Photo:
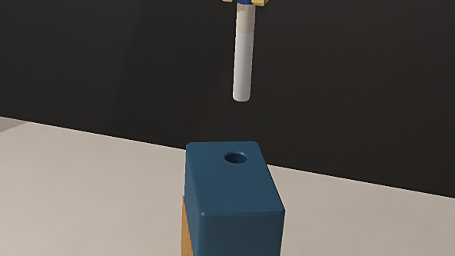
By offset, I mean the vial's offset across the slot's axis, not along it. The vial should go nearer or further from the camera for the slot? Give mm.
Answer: Nearer, 1.6 mm.
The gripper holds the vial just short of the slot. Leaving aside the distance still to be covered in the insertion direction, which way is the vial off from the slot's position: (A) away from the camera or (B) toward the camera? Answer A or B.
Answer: A
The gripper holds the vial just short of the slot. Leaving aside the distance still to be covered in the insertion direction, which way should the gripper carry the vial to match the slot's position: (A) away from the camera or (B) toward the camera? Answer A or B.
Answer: B
